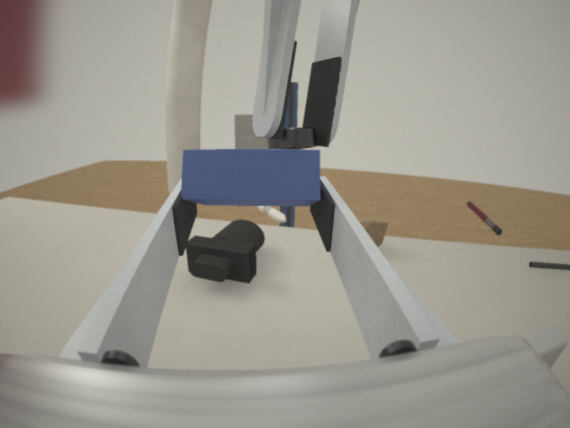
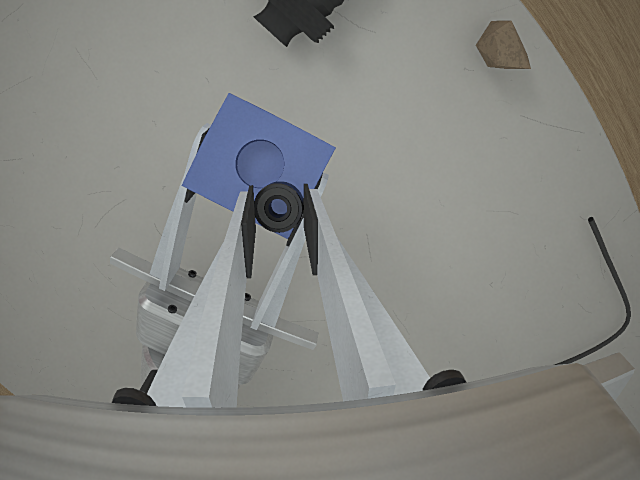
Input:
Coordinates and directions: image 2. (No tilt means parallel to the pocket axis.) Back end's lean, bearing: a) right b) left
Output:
b
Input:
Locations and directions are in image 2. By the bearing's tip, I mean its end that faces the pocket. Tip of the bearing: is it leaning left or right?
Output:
Right.
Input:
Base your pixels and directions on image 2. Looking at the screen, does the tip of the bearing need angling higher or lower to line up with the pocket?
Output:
Lower
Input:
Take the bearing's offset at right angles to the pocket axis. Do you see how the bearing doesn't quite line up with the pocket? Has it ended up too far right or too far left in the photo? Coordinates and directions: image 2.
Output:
It's ended up too far right.
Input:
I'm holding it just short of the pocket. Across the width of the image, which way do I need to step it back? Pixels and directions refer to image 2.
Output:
To the left.
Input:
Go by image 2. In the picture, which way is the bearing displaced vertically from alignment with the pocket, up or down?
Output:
Down
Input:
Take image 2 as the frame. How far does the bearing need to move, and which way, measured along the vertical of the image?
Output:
14.8 mm toward the top
